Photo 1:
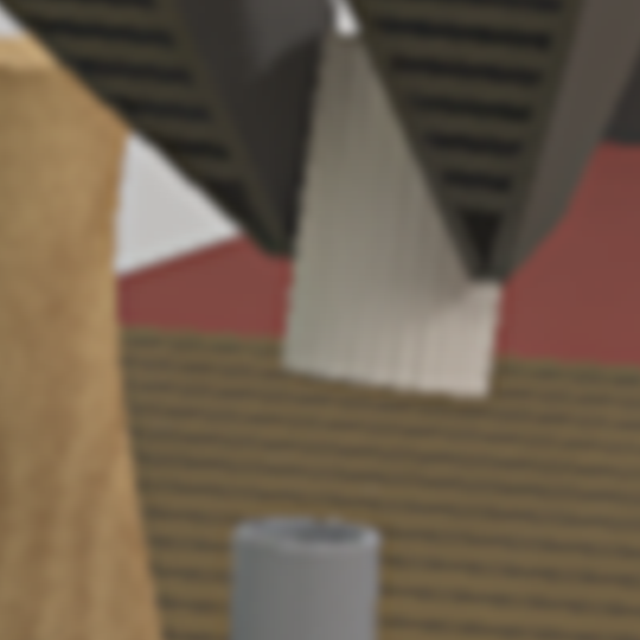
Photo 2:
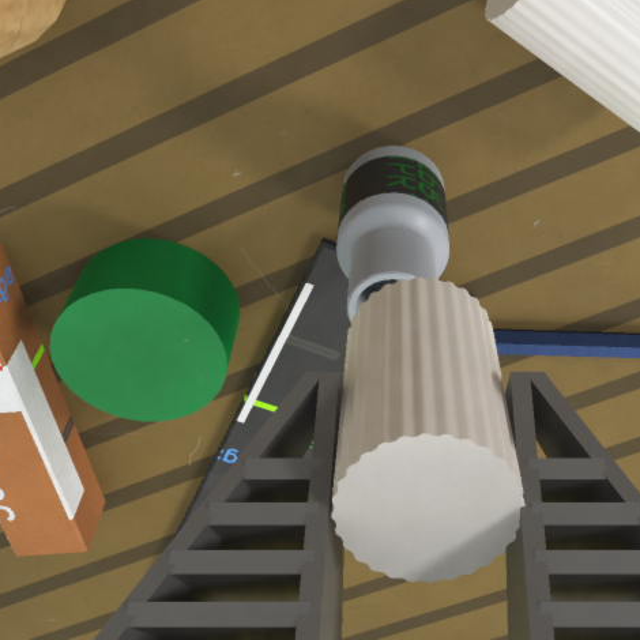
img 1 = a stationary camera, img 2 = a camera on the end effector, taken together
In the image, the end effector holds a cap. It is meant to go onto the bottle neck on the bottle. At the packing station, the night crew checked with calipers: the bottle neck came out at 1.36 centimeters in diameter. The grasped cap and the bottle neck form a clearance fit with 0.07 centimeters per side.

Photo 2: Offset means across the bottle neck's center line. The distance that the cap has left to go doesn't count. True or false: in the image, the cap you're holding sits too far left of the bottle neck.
False
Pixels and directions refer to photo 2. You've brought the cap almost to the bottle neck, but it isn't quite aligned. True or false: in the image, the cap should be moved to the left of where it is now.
True
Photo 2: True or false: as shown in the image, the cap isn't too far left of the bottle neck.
True
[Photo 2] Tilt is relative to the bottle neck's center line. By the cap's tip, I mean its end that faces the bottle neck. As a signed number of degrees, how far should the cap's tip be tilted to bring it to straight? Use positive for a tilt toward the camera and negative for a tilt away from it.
+7°
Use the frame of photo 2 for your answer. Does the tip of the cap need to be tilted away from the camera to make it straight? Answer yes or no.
no
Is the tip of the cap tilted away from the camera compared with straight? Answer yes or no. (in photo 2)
yes
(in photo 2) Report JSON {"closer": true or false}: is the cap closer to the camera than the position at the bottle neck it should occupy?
{"closer": true}
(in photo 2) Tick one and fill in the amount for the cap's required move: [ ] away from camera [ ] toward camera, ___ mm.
Away from camera, 5.8 mm
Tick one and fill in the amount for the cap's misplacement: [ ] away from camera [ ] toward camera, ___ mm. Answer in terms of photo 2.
Toward camera, 5.8 mm
